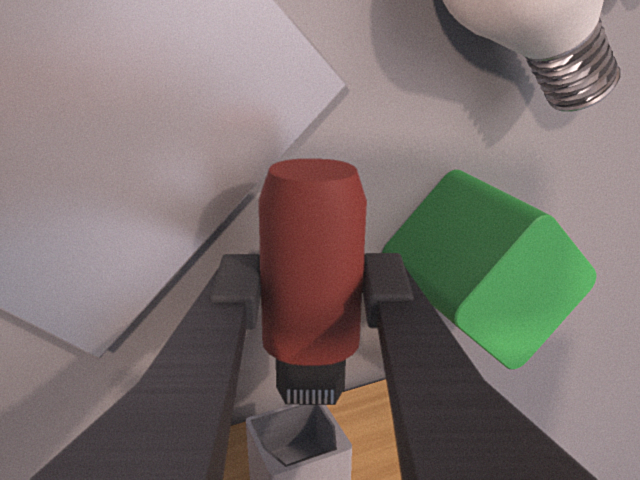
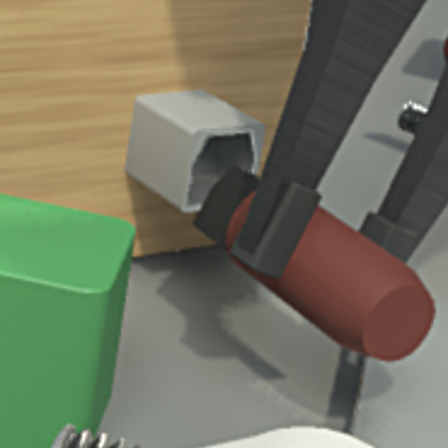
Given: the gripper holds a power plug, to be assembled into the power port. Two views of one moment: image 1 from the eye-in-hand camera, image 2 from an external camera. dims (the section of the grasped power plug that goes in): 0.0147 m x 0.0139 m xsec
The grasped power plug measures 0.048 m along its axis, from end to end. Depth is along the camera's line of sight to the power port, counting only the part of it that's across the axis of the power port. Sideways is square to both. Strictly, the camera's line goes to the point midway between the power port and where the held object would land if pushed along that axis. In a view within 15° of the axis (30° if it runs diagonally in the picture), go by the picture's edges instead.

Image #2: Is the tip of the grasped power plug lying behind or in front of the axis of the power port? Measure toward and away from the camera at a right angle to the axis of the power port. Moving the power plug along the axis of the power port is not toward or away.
in front
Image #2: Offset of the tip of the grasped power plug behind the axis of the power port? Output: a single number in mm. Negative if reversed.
-2
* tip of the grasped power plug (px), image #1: [310, 384]
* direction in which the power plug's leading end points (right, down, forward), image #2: [-0.45, -0.35, 0.82]
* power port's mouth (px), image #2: [223, 167]
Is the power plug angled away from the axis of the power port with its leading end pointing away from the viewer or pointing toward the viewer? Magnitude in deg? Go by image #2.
away, 1°
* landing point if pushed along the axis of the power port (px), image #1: [310, 417]
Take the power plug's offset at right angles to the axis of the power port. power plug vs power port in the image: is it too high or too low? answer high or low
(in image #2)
low
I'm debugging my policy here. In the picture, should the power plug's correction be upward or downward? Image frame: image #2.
Upward
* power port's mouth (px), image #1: [297, 432]
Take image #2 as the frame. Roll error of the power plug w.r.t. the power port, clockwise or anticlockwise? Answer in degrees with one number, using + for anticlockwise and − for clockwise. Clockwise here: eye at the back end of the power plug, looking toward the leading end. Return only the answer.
-23
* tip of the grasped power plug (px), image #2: [233, 202]
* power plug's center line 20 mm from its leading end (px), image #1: [311, 303]
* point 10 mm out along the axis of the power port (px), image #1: [296, 396]
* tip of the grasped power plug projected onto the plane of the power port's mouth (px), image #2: [204, 184]
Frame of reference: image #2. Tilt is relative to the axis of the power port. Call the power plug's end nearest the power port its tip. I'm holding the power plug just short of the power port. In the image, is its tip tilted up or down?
Up
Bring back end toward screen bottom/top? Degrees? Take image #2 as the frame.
Toward screen top, 3°
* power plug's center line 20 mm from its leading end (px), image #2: [297, 249]
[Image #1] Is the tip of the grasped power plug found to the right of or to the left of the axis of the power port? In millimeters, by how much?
right, 3 mm
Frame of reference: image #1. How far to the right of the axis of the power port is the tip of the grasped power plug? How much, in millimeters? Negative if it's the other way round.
3
